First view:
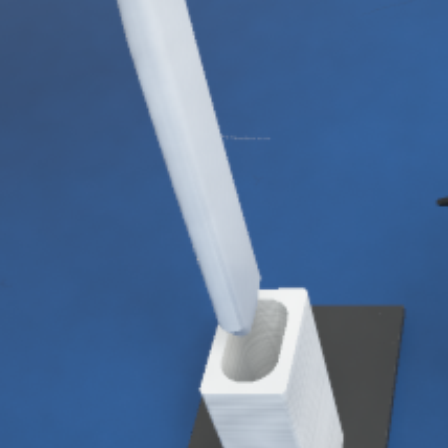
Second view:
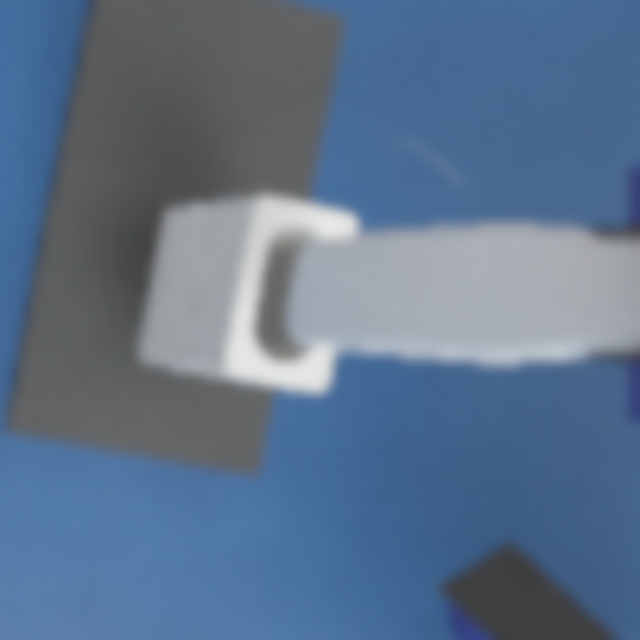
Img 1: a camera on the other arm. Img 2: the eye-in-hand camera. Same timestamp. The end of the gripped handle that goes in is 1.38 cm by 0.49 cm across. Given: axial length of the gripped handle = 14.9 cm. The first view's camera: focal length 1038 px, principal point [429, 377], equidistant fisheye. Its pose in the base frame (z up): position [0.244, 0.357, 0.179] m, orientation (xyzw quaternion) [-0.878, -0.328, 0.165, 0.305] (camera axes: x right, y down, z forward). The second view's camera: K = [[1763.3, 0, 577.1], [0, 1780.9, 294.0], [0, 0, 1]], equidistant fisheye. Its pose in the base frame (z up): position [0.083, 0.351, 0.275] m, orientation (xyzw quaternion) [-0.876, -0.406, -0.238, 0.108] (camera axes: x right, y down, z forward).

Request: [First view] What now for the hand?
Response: It's lined up and straight, so slide it straight in.
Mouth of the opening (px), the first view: [254, 339]
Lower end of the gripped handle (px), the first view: [245, 317]
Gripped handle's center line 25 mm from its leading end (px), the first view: [209, 199]
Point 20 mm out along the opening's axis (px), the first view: [227, 250]
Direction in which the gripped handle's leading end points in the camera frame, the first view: [0.09, 0.64, 0.76]
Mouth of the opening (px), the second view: [291, 294]
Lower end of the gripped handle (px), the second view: [301, 290]
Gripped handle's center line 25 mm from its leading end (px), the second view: [380, 291]
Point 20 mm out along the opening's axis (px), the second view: [351, 294]
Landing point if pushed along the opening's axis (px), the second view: [288, 290]
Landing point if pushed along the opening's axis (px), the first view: [251, 337]
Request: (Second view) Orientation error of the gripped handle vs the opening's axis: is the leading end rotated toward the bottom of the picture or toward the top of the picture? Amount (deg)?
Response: 0°
